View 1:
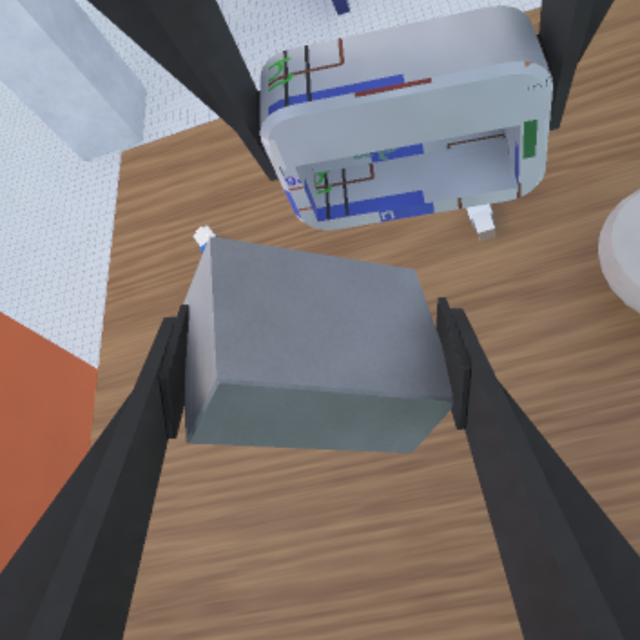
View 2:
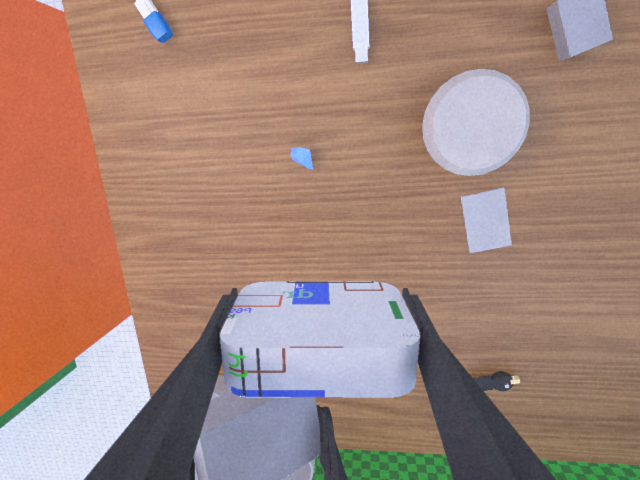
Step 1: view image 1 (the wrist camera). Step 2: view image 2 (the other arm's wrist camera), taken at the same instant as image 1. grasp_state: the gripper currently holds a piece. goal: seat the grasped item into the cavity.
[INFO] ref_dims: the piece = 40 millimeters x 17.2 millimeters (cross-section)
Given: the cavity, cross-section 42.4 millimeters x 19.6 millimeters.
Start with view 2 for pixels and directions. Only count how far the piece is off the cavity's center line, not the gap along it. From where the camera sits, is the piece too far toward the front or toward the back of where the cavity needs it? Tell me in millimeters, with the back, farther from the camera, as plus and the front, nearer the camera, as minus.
+4 mm
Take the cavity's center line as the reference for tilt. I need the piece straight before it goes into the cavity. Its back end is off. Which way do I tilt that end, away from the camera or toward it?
Away from the camera.
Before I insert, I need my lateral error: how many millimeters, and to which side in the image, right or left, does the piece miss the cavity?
23 mm, left
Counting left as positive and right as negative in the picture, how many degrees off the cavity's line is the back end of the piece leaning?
-7°
